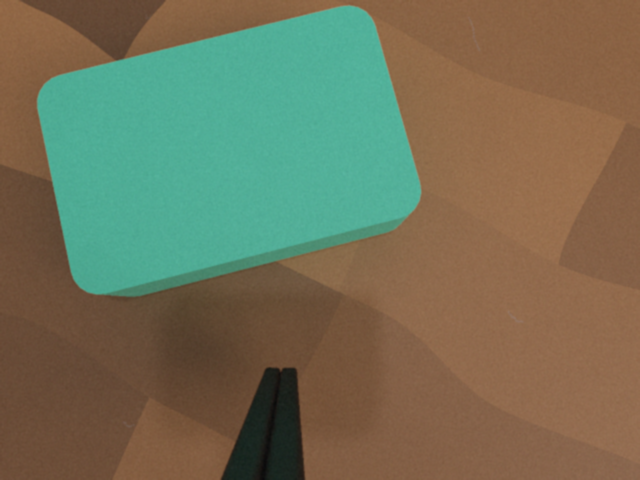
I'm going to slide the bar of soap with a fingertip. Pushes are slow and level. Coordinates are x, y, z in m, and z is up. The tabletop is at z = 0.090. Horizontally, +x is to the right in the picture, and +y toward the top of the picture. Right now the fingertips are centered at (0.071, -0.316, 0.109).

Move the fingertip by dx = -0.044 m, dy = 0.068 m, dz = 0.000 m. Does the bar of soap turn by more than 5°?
Yes

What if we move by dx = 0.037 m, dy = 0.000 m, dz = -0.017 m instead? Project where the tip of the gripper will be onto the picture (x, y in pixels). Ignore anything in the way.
(413, 385)
